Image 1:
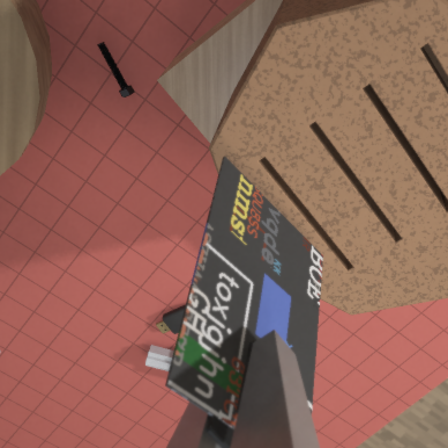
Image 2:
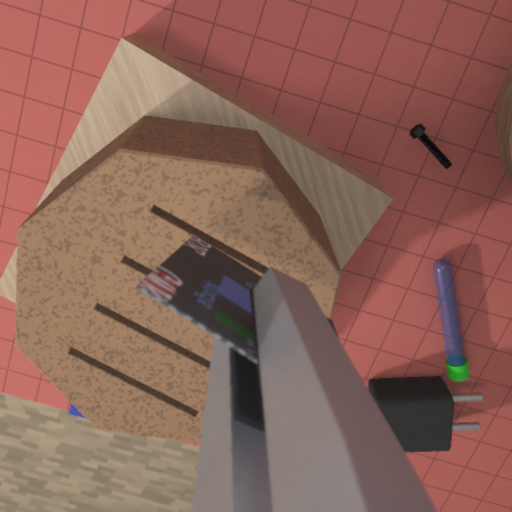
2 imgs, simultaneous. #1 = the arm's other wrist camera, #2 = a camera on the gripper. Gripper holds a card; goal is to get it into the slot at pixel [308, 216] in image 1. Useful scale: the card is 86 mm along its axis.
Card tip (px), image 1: (276, 209)
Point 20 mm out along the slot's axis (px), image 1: (306, 244)
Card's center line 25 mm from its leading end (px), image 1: (268, 262)
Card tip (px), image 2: (262, 278)
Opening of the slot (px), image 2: (222, 246)
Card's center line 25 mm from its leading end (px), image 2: (260, 294)
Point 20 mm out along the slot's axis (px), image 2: (220, 270)
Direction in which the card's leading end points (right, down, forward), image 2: [0.12, -0.12, 0.99]
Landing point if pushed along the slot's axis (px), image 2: (260, 261)
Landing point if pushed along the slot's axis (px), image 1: (279, 191)
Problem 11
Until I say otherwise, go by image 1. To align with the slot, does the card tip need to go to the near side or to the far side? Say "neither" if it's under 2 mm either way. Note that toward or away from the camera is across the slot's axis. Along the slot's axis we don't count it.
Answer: Far side
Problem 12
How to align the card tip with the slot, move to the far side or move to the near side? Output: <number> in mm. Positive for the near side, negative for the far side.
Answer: -9.0
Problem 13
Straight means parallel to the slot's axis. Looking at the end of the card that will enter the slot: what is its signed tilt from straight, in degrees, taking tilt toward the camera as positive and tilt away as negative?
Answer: 15°
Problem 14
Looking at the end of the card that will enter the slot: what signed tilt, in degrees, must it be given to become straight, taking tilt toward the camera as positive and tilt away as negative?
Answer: -15°
